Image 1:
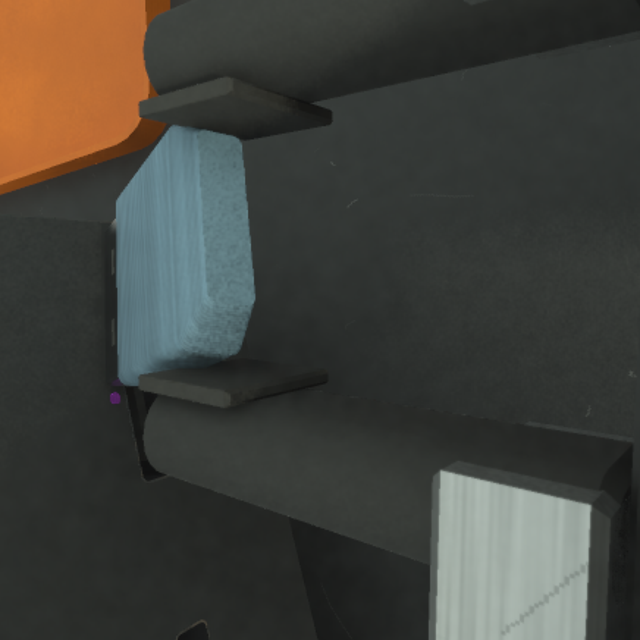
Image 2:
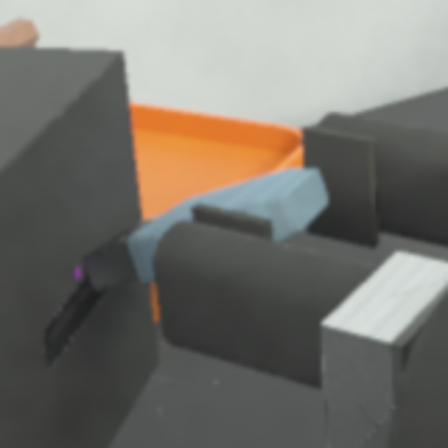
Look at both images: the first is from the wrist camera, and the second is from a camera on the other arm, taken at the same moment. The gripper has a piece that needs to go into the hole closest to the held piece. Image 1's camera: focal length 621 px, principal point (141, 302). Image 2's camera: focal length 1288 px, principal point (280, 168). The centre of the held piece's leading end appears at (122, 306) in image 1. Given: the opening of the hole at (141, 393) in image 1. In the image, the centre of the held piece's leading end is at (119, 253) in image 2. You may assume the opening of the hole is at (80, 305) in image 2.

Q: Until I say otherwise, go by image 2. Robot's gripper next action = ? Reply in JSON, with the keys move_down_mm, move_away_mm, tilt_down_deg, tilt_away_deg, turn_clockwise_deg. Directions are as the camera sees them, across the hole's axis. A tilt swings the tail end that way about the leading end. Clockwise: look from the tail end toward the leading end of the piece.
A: {"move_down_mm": 9.7, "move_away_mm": -12.4, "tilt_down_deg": 19, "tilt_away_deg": 6, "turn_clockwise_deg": -14}

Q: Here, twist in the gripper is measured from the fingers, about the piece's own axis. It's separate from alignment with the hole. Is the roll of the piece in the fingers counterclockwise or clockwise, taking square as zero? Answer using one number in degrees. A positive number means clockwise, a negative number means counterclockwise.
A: 7
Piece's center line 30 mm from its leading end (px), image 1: (198, 238)
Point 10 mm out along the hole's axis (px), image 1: (181, 383)
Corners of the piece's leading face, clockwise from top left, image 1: (104, 229), (137, 234), (141, 387), (105, 385)
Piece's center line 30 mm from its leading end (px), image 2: (268, 210)
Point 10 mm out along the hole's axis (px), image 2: (134, 310)
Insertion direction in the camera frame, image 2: [-0.97, -0.06, 0.25]
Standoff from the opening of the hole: 1.4 mm
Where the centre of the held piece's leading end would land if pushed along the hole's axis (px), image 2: (111, 253)
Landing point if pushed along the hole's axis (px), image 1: (117, 308)
